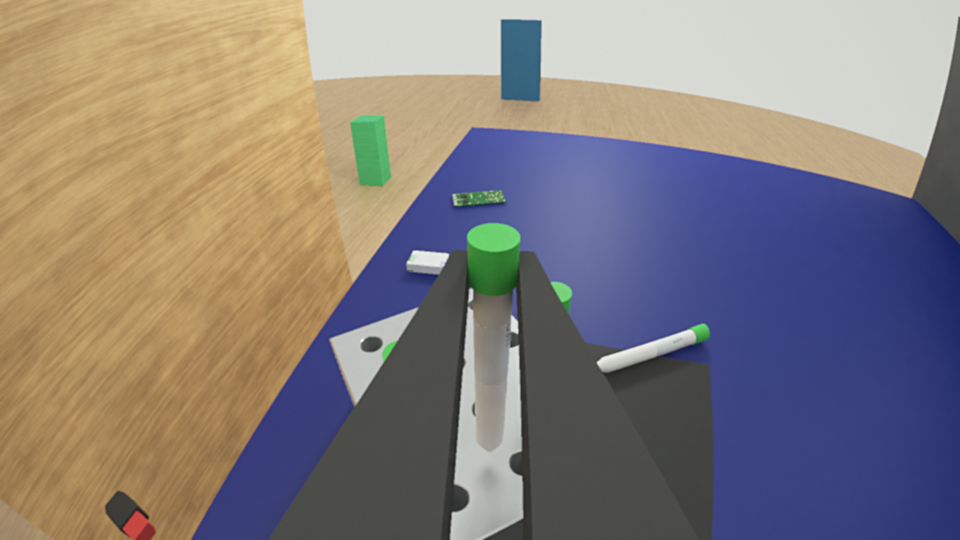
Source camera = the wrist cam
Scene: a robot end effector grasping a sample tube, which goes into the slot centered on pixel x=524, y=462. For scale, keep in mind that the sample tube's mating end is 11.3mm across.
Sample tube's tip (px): (489, 449)
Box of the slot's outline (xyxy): [509, 450, 539, 475]
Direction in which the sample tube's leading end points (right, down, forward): [0.00, 0.80, 0.60]
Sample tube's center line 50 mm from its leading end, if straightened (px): (488, 375)
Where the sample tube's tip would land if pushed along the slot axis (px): (489, 459)

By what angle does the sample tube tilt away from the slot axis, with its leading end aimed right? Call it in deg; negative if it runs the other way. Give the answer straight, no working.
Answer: -1
